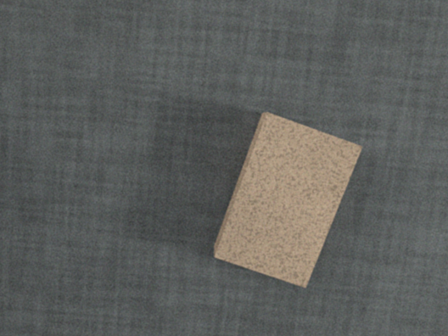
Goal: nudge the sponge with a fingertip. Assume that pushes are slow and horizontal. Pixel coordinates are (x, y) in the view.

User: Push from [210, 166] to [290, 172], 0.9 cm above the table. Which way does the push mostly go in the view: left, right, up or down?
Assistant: right

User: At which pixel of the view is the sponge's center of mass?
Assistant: [283, 199]

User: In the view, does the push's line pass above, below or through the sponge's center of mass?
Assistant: Above it

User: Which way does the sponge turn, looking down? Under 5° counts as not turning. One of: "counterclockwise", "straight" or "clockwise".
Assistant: clockwise
